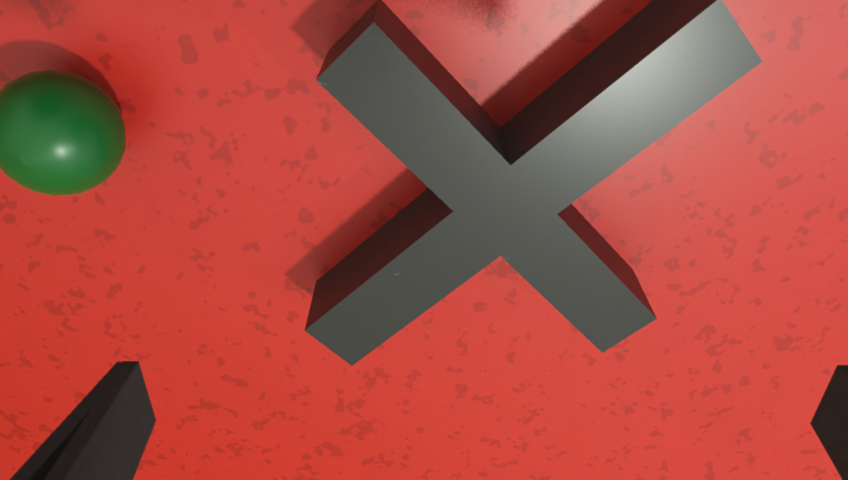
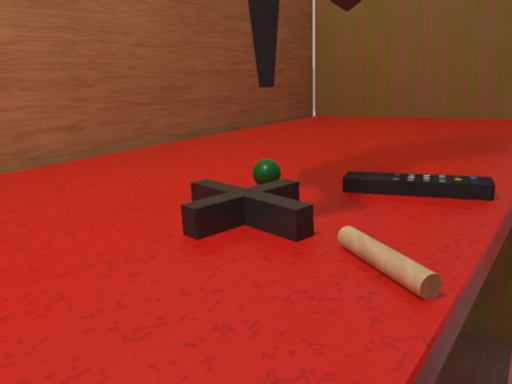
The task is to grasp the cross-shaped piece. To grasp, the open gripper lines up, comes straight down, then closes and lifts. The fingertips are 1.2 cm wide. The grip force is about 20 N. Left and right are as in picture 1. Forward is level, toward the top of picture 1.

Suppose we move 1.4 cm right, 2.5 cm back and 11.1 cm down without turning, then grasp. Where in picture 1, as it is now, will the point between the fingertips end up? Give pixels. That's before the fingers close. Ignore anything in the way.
(498, 191)

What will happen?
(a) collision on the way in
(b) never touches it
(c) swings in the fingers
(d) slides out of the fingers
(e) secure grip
e

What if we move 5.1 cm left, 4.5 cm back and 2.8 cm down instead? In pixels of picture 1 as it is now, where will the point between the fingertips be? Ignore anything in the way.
(231, 449)

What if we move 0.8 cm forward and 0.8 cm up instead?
(494, 393)

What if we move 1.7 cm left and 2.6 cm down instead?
(382, 288)

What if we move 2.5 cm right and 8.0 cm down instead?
(558, 161)
